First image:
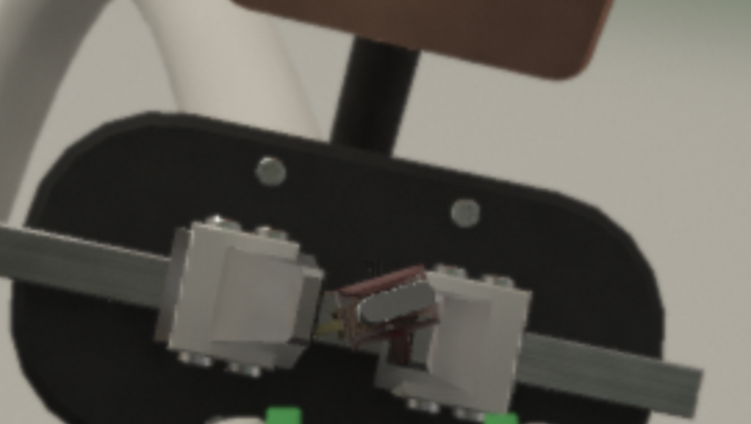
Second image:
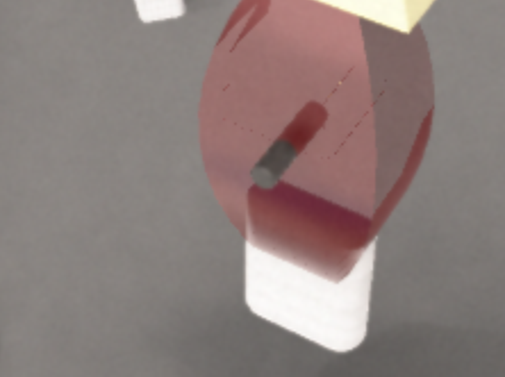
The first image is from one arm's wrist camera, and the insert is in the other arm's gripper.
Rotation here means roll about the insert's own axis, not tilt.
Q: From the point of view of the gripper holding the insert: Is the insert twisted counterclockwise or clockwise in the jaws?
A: Clockwise
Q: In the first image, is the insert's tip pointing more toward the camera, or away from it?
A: Toward
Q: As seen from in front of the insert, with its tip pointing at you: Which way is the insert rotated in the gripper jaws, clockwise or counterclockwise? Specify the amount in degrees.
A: 29° counterclockwise
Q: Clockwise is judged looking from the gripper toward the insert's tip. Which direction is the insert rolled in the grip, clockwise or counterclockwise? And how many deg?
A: 29° clockwise
